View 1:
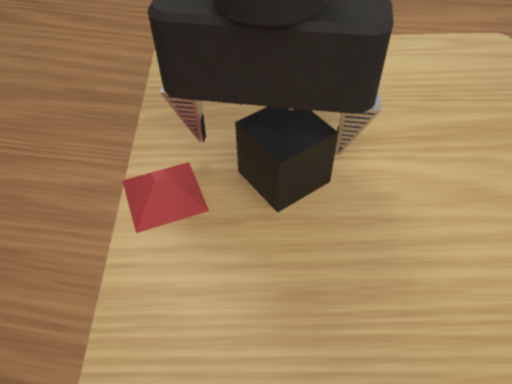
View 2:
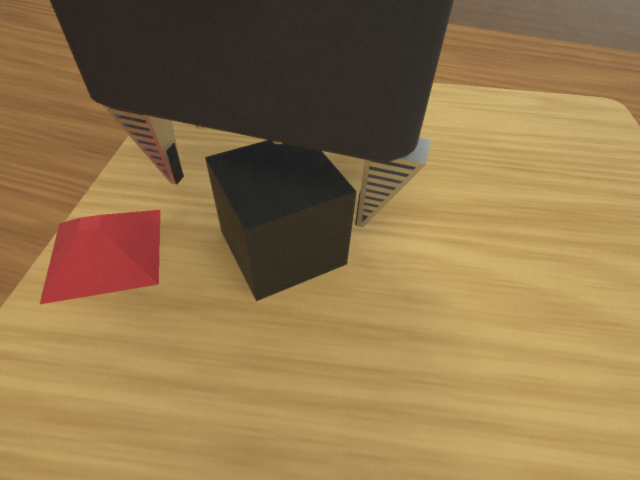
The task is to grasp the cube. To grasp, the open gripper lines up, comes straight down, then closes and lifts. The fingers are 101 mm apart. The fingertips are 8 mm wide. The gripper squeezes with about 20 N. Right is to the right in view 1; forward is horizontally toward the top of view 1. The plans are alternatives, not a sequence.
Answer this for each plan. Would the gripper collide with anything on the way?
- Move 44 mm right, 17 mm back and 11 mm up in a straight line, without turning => Yes
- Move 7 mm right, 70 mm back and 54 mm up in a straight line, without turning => No
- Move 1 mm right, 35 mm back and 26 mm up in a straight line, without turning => No
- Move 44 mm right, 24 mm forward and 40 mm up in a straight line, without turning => No
